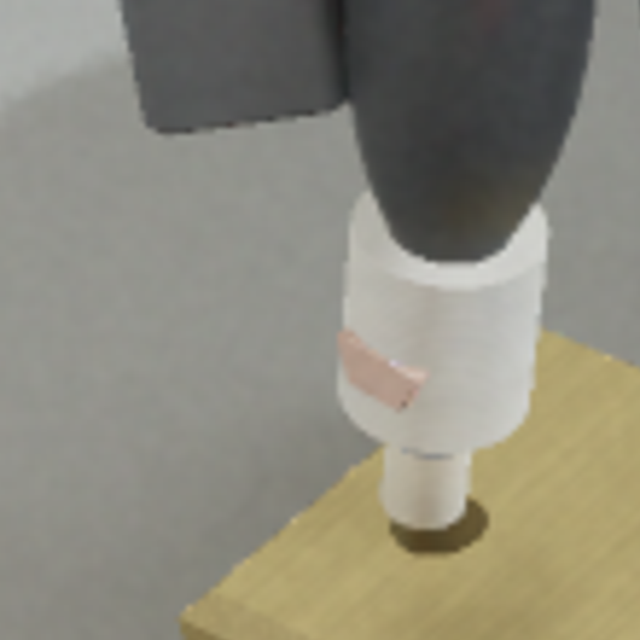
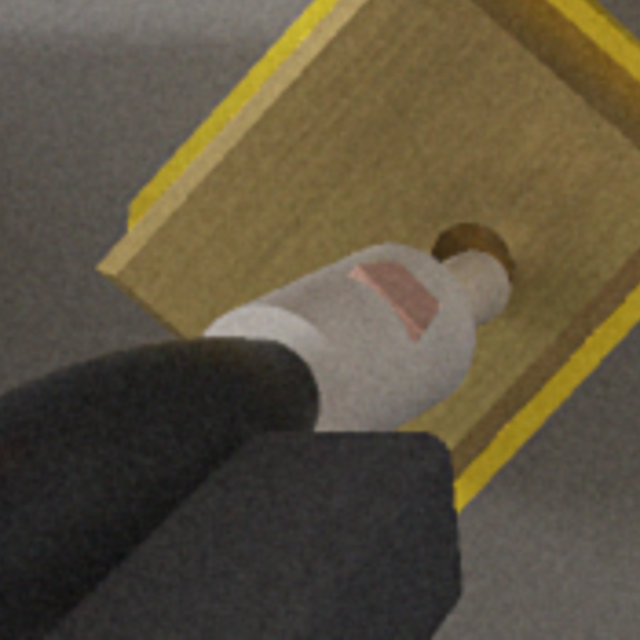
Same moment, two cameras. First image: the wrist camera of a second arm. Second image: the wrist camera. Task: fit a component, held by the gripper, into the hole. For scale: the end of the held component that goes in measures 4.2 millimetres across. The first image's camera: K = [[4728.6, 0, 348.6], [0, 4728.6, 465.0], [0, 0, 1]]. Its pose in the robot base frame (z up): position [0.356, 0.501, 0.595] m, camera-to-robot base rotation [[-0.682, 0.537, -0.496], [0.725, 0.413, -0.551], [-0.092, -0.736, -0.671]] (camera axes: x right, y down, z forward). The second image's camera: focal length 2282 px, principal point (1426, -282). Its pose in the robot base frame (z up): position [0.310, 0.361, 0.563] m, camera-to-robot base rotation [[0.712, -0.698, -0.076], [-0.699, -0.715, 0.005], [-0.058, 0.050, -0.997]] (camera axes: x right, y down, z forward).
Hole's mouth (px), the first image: (439, 523)
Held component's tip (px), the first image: (423, 502)
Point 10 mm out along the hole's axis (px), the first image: (410, 363)
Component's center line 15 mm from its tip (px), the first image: (446, 260)
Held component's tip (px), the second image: (479, 285)
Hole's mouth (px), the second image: (470, 264)
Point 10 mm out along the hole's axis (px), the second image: (391, 329)
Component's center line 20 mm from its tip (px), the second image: (224, 419)
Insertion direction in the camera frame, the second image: [0.00, -0.11, 0.99]
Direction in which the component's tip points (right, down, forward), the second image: [0.21, -0.08, 0.97]
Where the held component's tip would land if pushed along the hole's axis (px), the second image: (483, 281)
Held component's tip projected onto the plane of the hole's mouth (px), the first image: (424, 511)
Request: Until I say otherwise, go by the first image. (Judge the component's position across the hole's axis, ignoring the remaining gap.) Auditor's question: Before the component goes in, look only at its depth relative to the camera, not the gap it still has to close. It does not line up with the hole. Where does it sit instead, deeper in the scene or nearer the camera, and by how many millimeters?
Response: Deeper in the scene, 1.1 mm
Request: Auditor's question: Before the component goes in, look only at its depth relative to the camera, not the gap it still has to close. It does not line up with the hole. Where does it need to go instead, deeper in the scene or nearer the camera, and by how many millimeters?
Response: Nearer the camera, 1.1 mm
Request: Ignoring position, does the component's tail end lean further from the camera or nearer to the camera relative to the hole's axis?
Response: Nearer
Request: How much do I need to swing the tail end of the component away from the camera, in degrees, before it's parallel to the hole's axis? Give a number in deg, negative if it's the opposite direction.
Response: 2
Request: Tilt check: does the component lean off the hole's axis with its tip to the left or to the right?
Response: Left
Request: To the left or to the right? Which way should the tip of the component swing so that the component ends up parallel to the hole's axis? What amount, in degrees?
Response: 12° right
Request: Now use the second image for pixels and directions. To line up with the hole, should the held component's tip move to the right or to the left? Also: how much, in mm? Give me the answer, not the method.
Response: 0.7 mm left
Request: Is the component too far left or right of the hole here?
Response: right
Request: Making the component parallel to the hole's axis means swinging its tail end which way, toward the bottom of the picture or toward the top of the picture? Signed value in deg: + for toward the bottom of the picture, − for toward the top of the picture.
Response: 1
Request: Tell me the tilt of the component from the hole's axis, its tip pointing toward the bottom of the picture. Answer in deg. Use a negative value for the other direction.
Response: 1
